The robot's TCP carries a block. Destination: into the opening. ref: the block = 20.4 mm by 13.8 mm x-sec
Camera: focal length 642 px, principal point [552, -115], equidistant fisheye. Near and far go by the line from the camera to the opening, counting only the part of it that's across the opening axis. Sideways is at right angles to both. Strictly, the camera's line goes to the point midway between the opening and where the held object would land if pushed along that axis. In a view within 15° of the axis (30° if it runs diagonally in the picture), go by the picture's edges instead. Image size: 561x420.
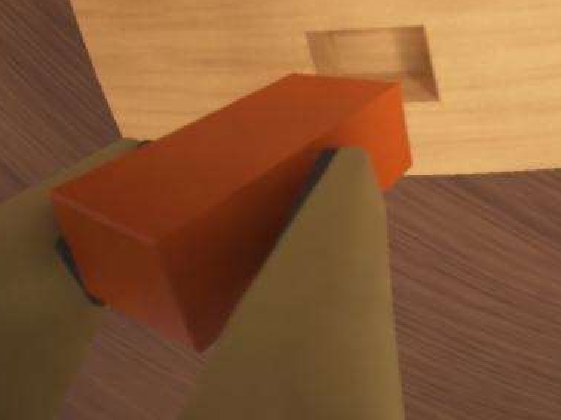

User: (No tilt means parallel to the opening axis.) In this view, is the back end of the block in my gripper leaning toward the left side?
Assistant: Yes
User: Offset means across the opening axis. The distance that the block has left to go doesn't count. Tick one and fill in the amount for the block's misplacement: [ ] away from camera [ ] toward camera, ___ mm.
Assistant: Away from camera, 0.9 mm
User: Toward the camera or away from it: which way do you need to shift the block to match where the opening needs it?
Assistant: Toward
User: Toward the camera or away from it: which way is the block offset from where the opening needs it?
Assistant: Away
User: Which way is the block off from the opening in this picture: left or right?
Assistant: right
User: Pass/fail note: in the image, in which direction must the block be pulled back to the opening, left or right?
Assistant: Left
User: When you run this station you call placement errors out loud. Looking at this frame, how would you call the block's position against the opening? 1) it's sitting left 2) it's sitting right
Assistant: 2
